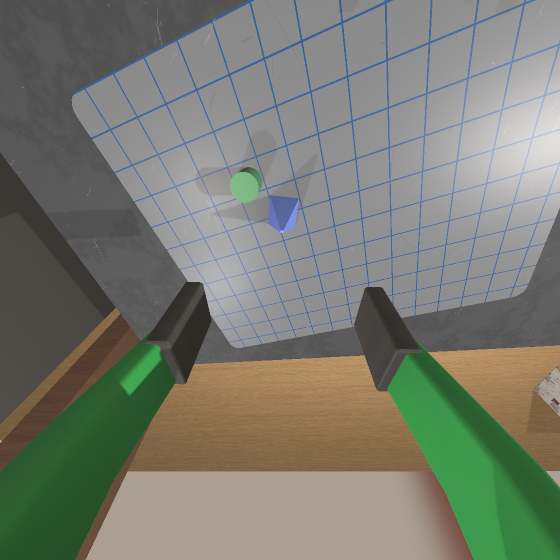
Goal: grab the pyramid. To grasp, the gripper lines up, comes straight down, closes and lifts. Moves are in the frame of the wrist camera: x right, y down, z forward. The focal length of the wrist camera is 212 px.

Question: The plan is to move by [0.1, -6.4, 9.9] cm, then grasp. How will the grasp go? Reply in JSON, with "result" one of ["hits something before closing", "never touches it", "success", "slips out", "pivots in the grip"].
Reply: {"result": "success"}
